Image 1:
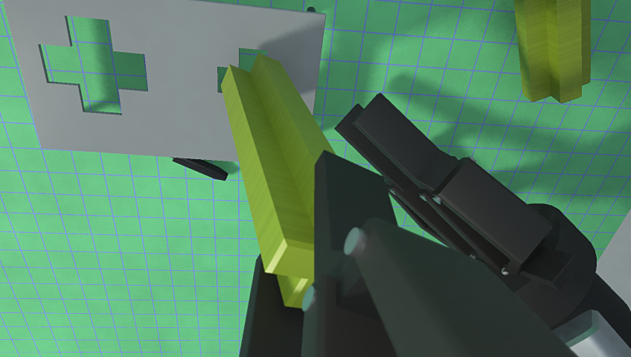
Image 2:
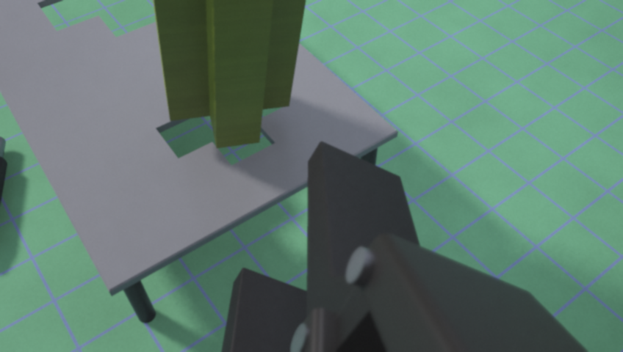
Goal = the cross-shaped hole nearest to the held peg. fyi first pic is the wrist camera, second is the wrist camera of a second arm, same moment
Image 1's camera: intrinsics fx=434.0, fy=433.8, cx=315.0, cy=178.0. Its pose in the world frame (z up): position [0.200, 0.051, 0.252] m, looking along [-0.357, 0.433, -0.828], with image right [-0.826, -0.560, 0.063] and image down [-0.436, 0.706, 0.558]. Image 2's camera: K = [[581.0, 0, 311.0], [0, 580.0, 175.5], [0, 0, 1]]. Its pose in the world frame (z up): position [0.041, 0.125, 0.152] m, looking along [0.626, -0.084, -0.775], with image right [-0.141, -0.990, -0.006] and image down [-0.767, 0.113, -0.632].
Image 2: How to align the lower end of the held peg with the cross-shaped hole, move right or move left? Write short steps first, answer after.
Tip at (227, 99), cross-shaped hole at (221, 116)
Gap along the axis ≈ 7.9 mm
Pushed straight in, it lands at (230, 118)
Its miss has a component of 8.3 px right
Scale that way ≈ 3.37 px/mm
Offset = 8.3 / 3.37 = 2.5 mm
Answer: Left
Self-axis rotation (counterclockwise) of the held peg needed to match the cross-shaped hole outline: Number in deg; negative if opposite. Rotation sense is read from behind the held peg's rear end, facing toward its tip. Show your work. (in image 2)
Across its tip, its midline runs from (171, 105) to (280, 93)
Matched to the cross-shaped hole, that would run from (178, 121) to (273, 79)
So it's rolled about 21° clockwise
Answer: 21
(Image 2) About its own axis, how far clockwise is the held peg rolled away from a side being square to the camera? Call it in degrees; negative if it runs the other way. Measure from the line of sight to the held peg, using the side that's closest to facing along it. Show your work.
Across its tip, its midline runs from (171, 105) to (280, 93)
Square to the camera, that would run from (171, 97) to (281, 100)
So it's rolled about 10° counterclockwise
Answer: -10
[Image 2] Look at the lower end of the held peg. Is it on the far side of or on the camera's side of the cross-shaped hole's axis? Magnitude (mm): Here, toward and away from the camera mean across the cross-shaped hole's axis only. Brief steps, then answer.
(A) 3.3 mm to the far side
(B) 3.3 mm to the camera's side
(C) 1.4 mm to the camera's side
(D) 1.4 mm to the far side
Image 2: tip at (227, 99), cross-shaped hole at (221, 116)
Image 1: tip at (255, 85), cross-shaped hole at (251, 82)
Let g be the gap along the axis, d the offset away from image 2's camera, and s the offset to the right in image 2
s ≈ 2.5 mm
In image 2 it looks 4.7 mm out along the axis: 0.72 g + 0.7 d - 0.01 s = 4.7
In image 1 it looks 2.1 mm across the axis (right is positive): -0.95 d + 0.3 s = 2.1
Solving: g = 7.9 mm, d = -1.4 mm
Answer: C
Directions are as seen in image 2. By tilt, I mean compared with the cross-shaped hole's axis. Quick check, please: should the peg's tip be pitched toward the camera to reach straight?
Yes
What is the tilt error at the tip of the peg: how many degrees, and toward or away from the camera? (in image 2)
10° away from the camera
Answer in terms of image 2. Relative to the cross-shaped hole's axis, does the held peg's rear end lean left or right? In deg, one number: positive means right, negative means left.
6
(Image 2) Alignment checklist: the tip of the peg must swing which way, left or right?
right
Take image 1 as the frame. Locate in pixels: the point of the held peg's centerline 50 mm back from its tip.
(273, 128)
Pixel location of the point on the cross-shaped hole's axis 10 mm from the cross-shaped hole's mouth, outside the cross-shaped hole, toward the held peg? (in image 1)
(250, 90)
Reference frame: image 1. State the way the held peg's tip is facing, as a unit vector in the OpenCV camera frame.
[-0.26, -0.54, 0.80]
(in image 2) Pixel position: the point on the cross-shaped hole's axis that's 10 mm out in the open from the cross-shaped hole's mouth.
(217, 92)
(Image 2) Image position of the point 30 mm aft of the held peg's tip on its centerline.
(227, 23)
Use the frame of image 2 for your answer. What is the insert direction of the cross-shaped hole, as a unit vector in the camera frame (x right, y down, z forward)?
[0.01, 0.63, 0.78]
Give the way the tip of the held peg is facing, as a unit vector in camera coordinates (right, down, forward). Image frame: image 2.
[-0.13, 0.50, 0.85]
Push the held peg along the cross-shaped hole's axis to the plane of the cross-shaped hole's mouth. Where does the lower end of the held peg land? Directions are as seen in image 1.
(256, 80)
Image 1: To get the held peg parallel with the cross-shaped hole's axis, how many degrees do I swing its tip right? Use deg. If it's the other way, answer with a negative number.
11
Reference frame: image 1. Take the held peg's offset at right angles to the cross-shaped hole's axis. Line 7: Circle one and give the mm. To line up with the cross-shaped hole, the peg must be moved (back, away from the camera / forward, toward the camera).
Back, away from the camera, 1.9 mm
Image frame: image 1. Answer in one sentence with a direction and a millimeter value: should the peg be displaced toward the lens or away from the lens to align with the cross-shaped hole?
It should be displaced 1.9 mm away from the lens.
